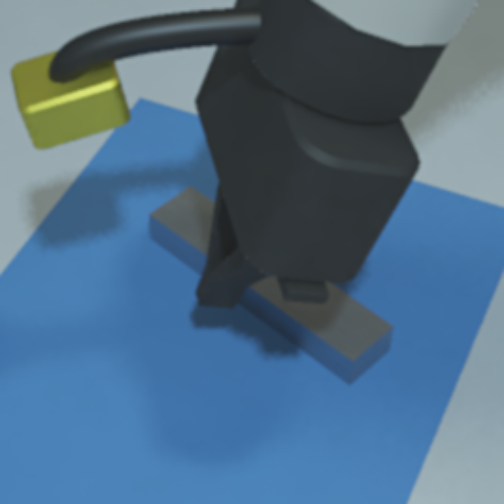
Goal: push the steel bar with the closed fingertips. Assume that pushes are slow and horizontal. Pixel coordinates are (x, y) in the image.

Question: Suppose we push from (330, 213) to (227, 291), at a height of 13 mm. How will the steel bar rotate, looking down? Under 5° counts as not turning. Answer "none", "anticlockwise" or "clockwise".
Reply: anticlockwise
